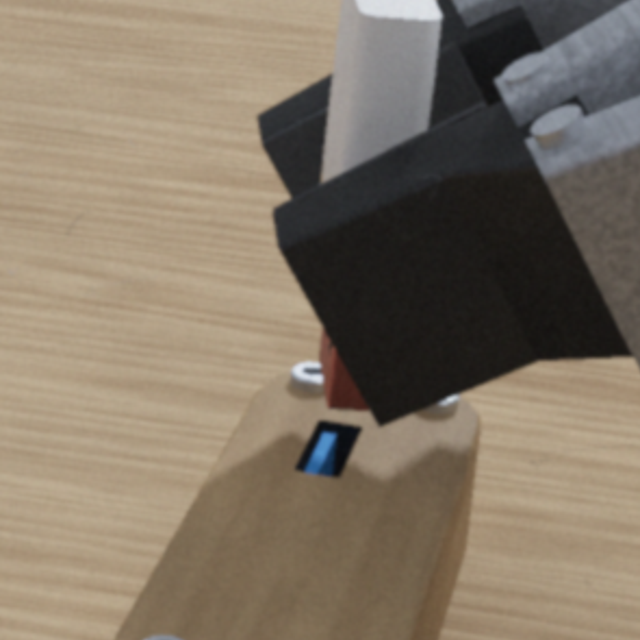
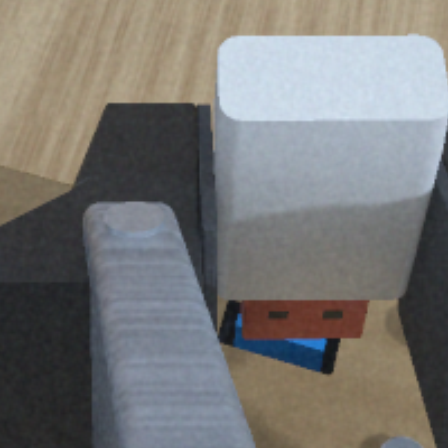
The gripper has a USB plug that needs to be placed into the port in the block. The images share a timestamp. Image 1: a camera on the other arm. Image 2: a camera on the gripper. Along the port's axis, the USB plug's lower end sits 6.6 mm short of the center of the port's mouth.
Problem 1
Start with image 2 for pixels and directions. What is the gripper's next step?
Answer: Twist the USB plug 17 degrees clockwise, as seen from its rear end. Move the USB plug 1.9 mm left and 0.8 mm away from the camera. Then push it straight in.
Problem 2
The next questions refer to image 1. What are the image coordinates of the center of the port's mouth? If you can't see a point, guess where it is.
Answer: (329, 448)
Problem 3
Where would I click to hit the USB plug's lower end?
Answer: (343, 385)
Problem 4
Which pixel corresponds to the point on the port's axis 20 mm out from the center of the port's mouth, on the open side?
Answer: (344, 275)
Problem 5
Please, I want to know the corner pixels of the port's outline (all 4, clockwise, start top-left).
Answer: (318, 418), (363, 426), (339, 478), (293, 470)
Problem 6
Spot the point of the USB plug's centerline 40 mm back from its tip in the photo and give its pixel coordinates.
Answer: (388, 21)
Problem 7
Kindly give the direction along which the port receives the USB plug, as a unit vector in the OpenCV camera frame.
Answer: [-0.05, 0.92, 0.40]
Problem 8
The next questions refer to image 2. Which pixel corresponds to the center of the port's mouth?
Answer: (279, 336)
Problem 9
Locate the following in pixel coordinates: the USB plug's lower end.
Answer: (300, 317)
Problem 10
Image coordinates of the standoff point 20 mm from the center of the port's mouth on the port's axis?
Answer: (290, 240)
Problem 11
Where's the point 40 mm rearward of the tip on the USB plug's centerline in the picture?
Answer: (329, 98)
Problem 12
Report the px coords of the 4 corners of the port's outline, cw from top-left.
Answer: (228, 298), (342, 331), (332, 376), (215, 341)
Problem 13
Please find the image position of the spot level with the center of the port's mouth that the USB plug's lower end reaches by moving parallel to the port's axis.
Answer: (296, 347)
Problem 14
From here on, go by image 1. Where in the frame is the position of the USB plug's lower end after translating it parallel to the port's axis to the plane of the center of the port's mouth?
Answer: (338, 440)
